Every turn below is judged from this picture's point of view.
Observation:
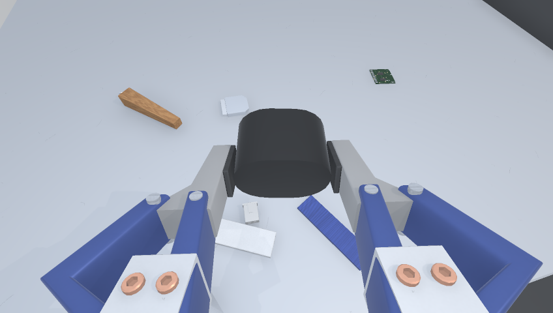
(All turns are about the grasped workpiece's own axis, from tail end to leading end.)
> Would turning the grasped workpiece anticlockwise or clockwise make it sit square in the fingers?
Anticlockwise
